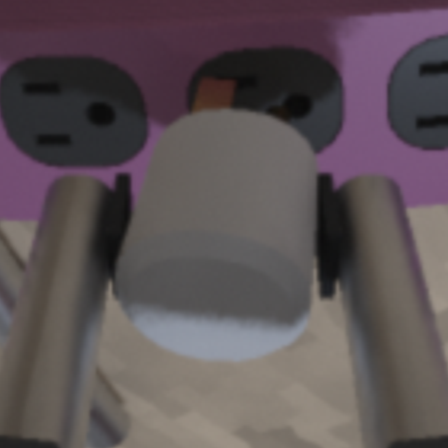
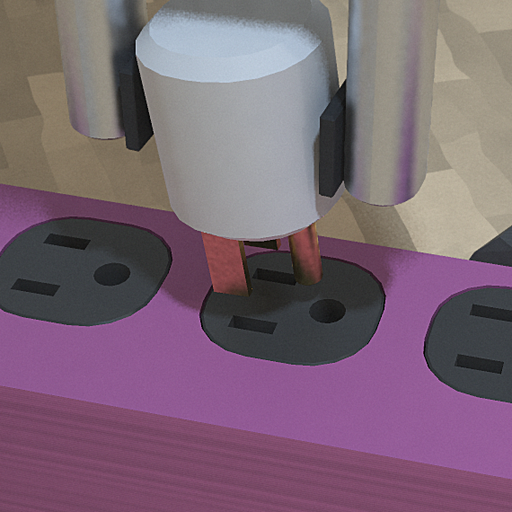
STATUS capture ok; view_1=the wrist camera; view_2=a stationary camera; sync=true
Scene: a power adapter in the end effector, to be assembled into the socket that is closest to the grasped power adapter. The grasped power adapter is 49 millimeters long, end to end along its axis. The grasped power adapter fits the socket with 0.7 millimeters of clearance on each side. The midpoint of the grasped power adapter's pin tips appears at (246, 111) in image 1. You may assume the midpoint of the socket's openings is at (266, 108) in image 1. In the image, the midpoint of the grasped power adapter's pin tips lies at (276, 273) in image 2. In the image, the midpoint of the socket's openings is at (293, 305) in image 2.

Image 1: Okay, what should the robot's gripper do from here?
Tilt the power adapter's back end 5° right, pivoting on its leading end. Turn it 5° counterclockwise, as seen from its back end. Shift the power adapter 3.7 mm right and 2.3 mm to the far side. Then push it straight in.
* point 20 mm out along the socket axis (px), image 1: (267, 175)
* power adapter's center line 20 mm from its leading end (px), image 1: (233, 181)
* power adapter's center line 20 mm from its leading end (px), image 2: (259, 176)
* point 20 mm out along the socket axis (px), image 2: (289, 211)
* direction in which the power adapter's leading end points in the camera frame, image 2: [0.05, 0.78, 0.63]
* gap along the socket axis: 4.1 mm
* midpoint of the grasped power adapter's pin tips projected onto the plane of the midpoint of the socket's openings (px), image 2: (277, 292)
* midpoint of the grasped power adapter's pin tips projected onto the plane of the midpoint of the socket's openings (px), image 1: (246, 98)
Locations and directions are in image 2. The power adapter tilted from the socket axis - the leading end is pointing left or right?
right
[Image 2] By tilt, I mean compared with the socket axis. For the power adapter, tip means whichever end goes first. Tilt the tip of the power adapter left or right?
Left
